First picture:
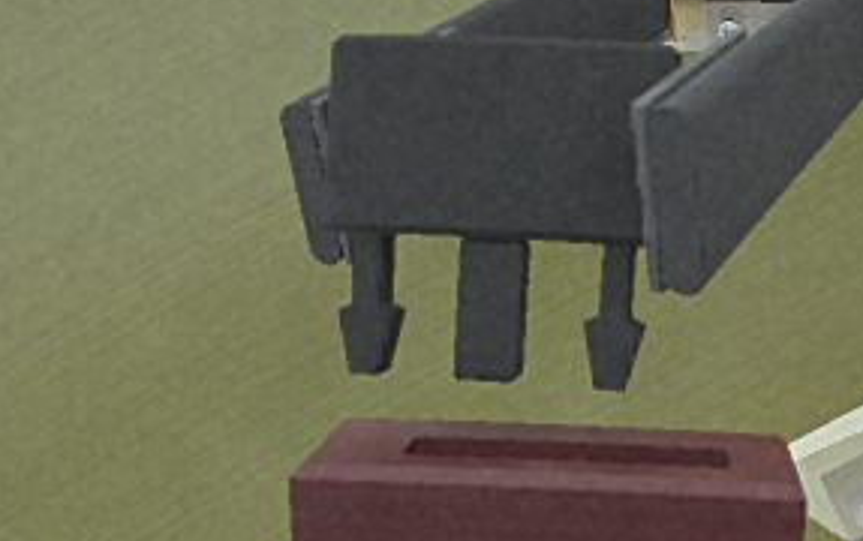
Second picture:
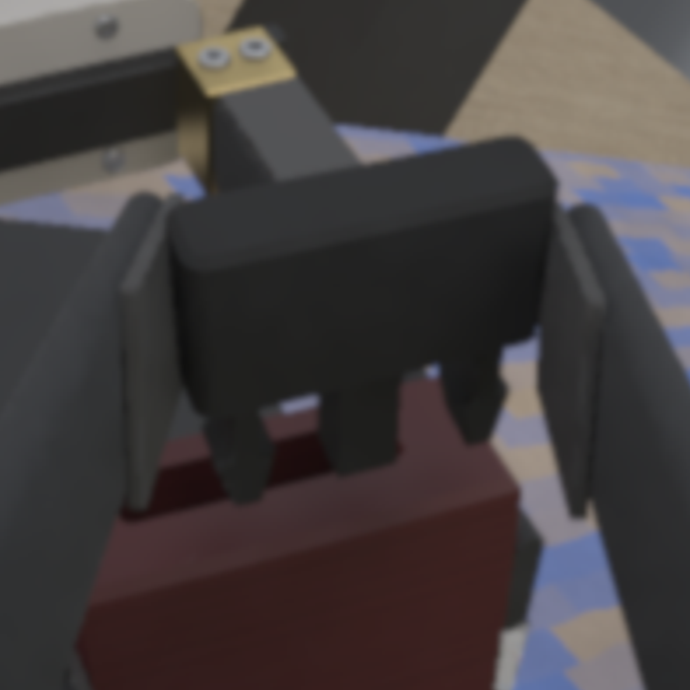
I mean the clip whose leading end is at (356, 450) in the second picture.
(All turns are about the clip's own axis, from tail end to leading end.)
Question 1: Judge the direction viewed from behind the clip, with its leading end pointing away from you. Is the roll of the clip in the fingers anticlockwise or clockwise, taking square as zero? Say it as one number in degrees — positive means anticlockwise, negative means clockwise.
21
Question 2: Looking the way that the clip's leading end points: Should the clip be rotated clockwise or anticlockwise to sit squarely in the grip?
Clockwise
